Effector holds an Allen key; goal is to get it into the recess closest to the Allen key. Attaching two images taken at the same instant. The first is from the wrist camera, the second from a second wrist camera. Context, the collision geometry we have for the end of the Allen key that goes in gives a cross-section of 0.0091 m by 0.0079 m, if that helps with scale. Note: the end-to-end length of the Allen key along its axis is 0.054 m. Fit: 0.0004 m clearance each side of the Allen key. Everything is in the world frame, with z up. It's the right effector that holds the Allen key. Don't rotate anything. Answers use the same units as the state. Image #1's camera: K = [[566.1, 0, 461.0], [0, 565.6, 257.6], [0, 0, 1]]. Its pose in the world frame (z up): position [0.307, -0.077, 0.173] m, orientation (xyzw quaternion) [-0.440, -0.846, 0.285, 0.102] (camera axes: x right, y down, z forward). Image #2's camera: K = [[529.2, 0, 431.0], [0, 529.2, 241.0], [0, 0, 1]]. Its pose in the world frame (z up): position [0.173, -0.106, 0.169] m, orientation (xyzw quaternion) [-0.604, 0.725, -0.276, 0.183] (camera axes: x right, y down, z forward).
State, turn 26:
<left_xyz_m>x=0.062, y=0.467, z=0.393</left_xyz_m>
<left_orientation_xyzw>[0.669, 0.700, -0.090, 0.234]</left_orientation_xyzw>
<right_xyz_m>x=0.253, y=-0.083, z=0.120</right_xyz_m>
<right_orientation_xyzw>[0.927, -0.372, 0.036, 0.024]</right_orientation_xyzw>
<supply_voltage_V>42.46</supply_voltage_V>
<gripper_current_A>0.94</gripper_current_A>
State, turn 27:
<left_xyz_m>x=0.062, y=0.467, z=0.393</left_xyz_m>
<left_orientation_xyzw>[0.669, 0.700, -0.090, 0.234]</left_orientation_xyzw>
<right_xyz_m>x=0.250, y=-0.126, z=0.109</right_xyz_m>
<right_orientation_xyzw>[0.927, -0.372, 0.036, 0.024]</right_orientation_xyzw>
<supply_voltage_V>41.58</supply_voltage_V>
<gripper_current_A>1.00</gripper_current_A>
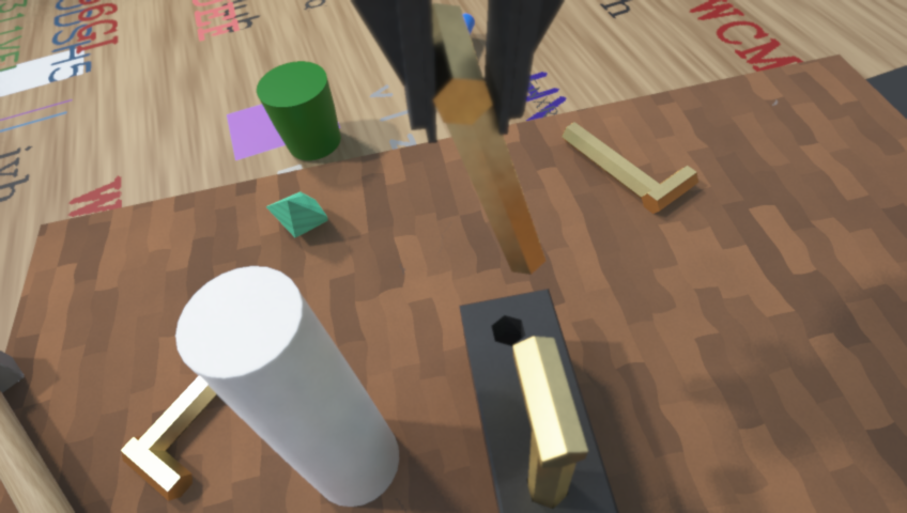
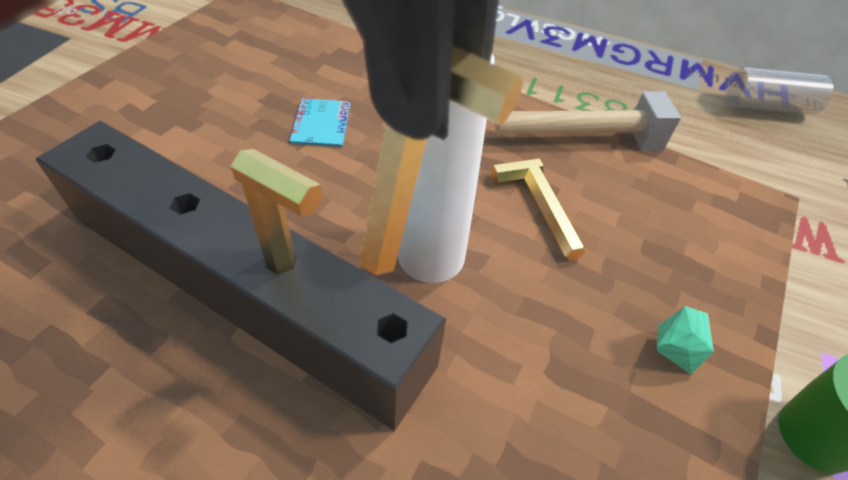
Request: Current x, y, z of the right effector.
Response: x=0.250, y=-0.126, z=0.109

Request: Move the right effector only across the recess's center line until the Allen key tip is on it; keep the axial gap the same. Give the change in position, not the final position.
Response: x=0.002, y=-0.004, z=0.000

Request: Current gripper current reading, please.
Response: 1.00 A

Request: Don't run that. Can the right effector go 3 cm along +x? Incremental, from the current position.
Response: x=0.030, y=0.000, z=0.000

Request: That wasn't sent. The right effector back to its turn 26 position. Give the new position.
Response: x=0.253, y=-0.083, z=0.120
